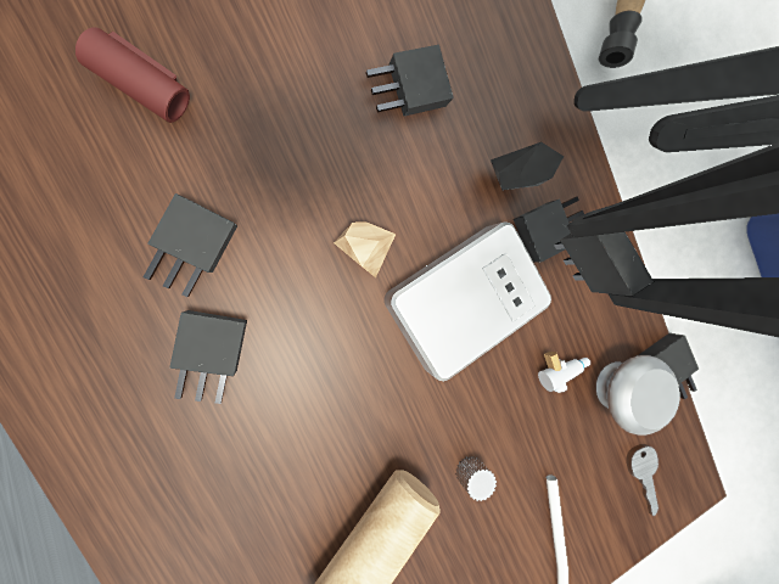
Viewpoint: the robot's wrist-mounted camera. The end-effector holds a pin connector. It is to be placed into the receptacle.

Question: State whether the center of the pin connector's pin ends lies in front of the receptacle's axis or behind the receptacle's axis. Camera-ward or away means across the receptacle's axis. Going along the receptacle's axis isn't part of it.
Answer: Behind

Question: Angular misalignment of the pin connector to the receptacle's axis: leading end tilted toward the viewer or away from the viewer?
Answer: Away

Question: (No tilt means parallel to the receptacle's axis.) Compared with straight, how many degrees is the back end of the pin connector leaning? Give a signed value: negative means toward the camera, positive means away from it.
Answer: -10°

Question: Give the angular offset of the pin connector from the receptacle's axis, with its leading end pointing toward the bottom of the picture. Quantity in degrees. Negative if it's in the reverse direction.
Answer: 0

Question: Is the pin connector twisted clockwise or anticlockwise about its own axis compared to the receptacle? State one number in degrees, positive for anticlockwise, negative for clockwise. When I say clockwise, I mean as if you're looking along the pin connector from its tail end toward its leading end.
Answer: 1
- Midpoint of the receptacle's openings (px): x=510, y=287
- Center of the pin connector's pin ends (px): x=566, y=261
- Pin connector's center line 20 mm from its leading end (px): x=595, y=259
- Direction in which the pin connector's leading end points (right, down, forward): [-0.05, -0.04, 1.00]
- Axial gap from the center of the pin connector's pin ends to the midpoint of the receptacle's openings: 1.57 cm
